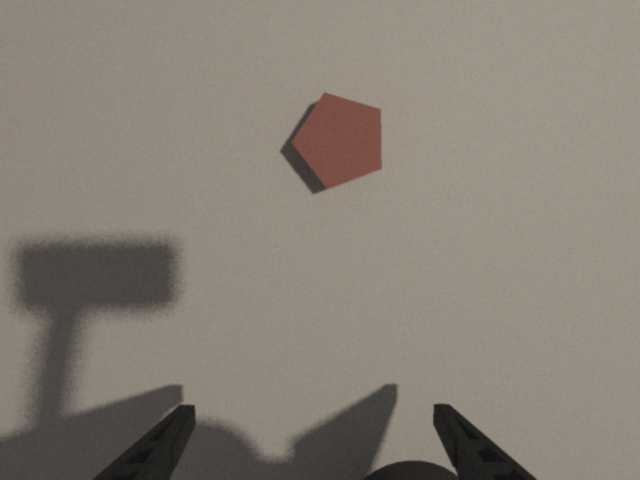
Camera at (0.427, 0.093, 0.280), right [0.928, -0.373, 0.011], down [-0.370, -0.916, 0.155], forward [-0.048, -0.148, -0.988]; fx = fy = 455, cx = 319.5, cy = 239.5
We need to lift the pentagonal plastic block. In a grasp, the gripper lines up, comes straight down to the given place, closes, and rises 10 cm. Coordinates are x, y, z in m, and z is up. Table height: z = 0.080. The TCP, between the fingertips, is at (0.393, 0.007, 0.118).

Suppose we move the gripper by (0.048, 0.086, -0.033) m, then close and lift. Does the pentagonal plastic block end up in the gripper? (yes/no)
yes
